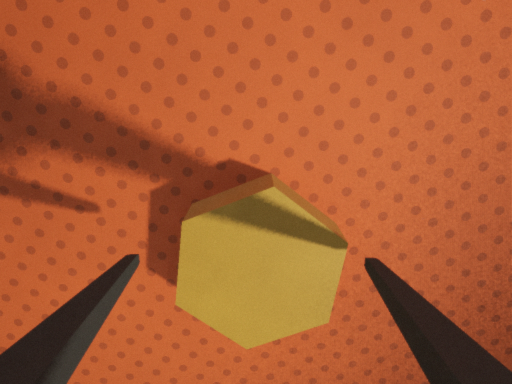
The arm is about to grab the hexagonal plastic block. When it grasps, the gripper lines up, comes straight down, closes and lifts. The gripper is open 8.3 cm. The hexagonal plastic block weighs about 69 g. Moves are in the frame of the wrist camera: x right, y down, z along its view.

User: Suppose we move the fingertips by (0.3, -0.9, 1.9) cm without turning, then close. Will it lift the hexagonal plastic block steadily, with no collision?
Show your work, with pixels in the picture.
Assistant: Open fingertips: (162, 228) and (356, 231)
Their height above the table: 0.9 cm
Way in: clear.
The fingers overlap it by 1.2 cm from their tips.
Width at the pads: 6.5 cm
Once gripped, the pads press on it head-on.
Weight: about 69 g
Center of mass: (258, 261), 1.4 cm horizontally from the middle of where it's gripped
The pads can hold that.
Answer: Yes

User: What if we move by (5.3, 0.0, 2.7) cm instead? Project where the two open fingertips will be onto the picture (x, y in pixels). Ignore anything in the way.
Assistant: (277, 245) and (459, 248)

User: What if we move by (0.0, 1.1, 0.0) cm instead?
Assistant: (139, 287) and (364, 290)

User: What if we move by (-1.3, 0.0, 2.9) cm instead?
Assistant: (132, 245) and (313, 247)

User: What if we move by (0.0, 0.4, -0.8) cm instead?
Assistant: (131, 274) and (372, 277)
